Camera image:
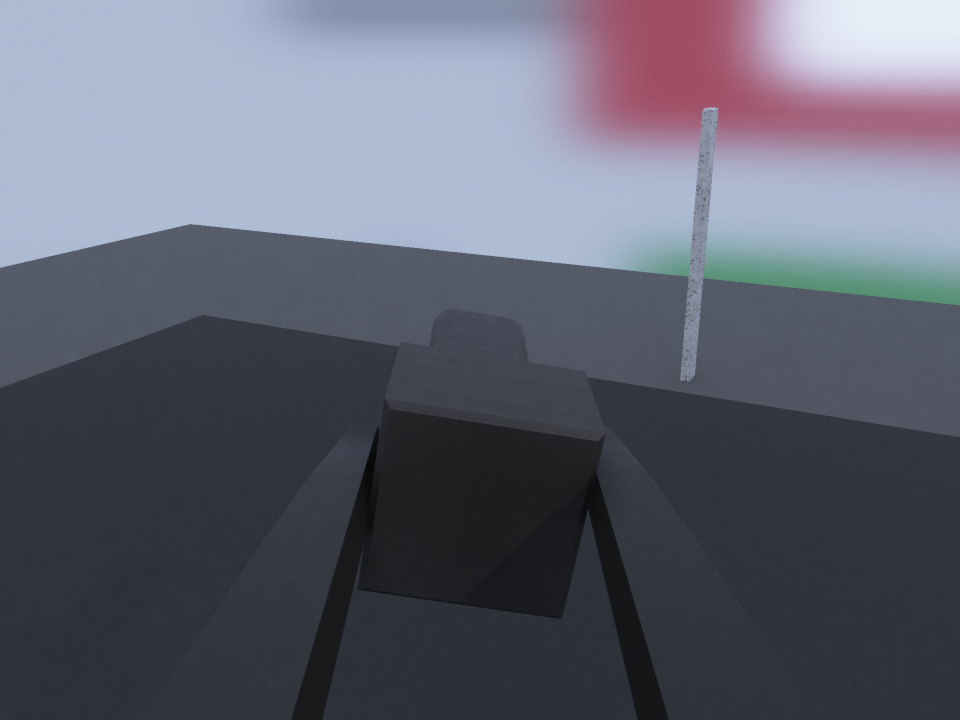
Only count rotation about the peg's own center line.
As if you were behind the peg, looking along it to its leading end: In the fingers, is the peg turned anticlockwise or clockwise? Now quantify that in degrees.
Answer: 9.6° clockwise
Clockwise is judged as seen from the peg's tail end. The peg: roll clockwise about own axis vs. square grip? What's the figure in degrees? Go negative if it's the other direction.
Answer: 9.6
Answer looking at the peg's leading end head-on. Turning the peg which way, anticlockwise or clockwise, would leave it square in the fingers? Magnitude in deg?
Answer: 9.6° clockwise
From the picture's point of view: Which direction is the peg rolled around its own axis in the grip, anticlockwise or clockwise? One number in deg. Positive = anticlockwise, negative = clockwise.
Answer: -9.6
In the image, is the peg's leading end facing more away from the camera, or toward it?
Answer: away
